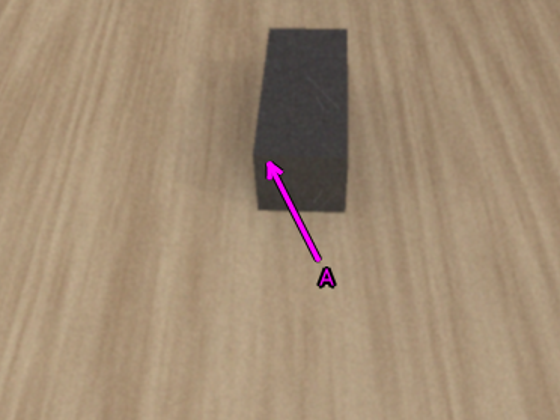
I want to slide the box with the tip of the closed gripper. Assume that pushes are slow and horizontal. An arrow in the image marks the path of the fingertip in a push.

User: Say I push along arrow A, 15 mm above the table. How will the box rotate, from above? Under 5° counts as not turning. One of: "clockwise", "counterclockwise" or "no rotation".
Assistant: clockwise
